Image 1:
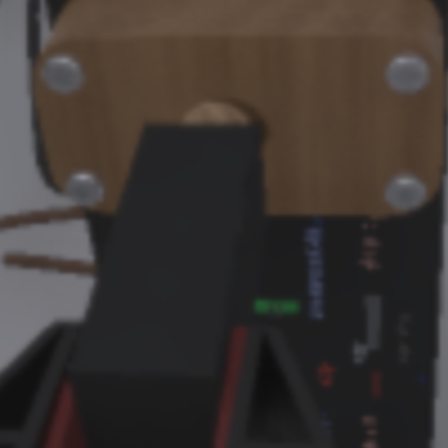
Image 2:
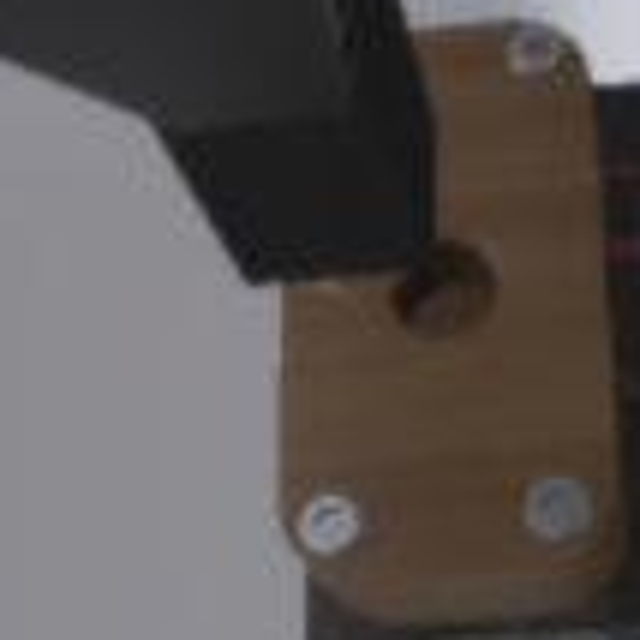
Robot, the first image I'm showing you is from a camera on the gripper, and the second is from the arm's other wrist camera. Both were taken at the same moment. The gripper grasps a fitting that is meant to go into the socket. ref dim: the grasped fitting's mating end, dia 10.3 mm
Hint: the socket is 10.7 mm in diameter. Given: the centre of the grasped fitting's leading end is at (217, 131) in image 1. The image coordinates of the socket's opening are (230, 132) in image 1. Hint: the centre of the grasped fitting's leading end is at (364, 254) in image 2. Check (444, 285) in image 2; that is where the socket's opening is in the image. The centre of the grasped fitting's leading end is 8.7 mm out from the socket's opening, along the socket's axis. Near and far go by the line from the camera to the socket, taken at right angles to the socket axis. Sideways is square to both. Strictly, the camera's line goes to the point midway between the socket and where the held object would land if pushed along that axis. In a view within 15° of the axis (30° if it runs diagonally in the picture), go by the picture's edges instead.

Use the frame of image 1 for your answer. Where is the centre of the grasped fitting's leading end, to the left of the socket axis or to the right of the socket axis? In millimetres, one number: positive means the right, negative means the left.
-2.0
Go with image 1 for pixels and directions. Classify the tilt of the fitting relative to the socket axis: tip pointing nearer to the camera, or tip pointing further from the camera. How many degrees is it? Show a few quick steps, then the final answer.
Tip at (217, 131)
50 mm back along its center line: (157, 401)
If it were straight, that would be at (157, 400)
The difference has a component of 1.0 px further from the camera
At about 6.08 px/mm, that's 1.0 / 6.08 = 0.2 mm
Its rear end leans asin(0.2 / 50) = 0° that way
=> 0°
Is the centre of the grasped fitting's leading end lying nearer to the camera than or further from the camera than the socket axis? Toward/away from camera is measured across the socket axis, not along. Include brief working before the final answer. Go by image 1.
Image 1: tip at (217, 131), socket at (230, 132)
Image 2: tip at (364, 254), socket at (444, 285)
Let g be the gap along the axis, d the offset away from image 1's camera, and s the offset to the right in image 1
s ≈ -2.0 mm
In image 1 it looks 0.3 mm out along the axis: 0.58 g + 0.81 d + 0.01 s = 0.3
In image 2 it looks 5.3 mm out along the axis: 0.47 g - 0.46 d + 0.75 s = 5.3
Solving: g = 8.7 mm, d = -5.9 mm
=> Nearer
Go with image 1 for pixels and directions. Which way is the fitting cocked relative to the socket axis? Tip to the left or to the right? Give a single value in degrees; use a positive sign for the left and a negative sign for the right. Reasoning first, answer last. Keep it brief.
Tip at (217, 131)
50 mm back along its center line: (157, 401)
If it were straight, that would be at (157, 400)
The difference has a component of 0.5 px to the right
At about 9.4 px/mm, that's 0.5 / 9.4 = 0.1 mm
Its rear end leans asin(0.1 / 50) = 0° that way
=> 0
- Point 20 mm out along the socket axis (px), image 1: (212, 216)
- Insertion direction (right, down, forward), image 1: [0.03, -0.61, 0.79]
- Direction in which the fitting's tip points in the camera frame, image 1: [0.03, -0.61, 0.79]
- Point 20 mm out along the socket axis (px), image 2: (407, 183)
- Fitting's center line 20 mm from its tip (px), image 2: (315, 141)
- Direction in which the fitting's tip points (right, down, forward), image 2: [0.01, 0.35, 0.94]
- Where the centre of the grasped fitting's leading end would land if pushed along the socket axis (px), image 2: (382, 295)
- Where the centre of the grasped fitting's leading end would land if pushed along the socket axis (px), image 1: (225, 97)
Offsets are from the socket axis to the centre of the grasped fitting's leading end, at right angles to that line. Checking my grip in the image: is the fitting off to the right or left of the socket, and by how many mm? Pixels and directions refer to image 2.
Left, 6.0 mm
